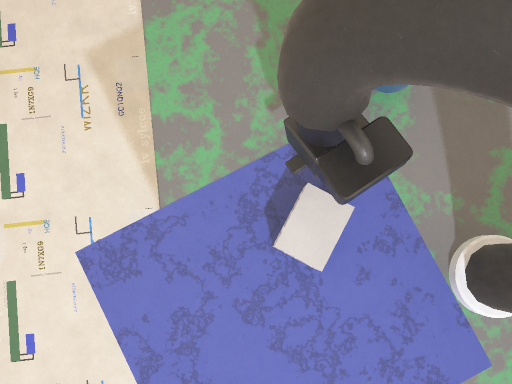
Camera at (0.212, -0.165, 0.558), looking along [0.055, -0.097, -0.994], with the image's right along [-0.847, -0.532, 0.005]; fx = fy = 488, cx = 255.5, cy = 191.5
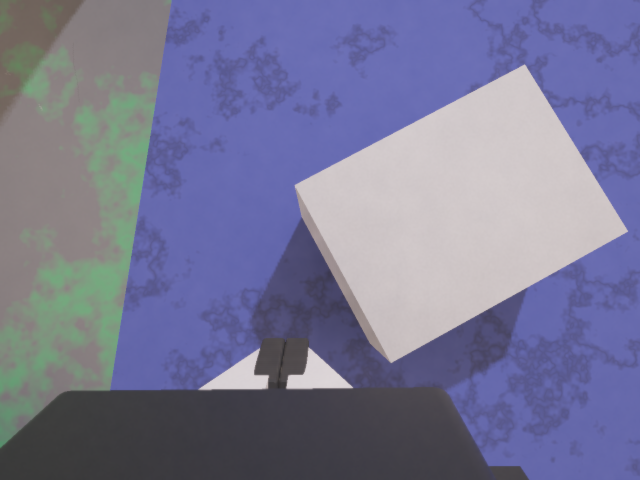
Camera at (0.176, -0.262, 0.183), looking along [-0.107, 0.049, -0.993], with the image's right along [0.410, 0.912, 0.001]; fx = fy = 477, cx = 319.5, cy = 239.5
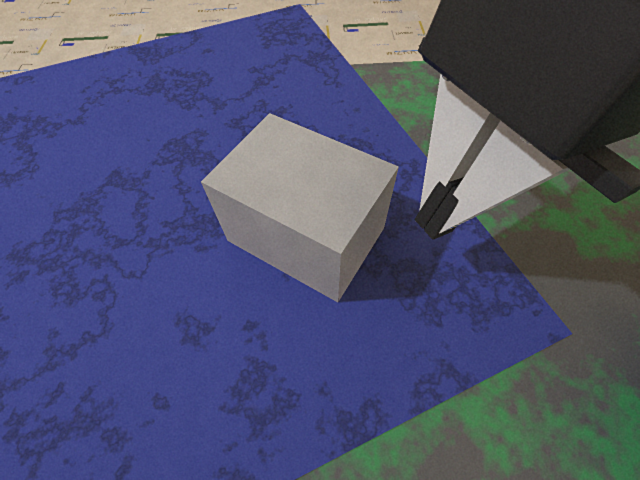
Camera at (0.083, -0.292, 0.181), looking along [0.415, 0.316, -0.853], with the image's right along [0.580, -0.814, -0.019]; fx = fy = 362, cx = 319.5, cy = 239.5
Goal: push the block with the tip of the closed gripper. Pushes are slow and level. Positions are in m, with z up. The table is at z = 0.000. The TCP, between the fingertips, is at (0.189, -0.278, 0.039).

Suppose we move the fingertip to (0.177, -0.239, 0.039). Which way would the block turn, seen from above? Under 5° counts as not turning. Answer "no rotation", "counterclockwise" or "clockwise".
no rotation

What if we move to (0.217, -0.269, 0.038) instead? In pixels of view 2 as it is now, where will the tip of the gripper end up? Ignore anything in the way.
(353, 437)

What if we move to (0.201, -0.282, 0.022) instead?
(295, 392)
